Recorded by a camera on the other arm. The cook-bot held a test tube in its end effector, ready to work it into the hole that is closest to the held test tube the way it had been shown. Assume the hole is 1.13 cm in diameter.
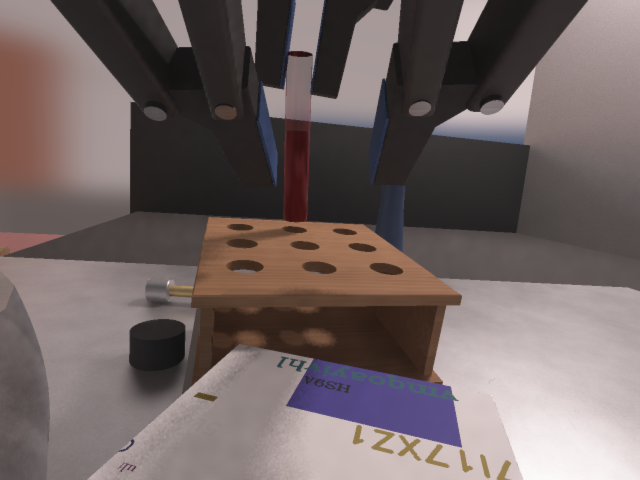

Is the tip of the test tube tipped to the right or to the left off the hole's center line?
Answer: right

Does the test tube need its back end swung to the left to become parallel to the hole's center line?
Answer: no
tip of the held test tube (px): (295, 220)
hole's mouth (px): (294, 229)
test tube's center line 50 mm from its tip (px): (298, 97)
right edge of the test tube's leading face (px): (305, 220)
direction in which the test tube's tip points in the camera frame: [-0.04, 0.97, 0.24]
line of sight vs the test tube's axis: 78 degrees
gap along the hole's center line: 4.6 mm
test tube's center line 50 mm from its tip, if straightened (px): (306, 97)
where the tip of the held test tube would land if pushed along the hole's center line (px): (294, 230)
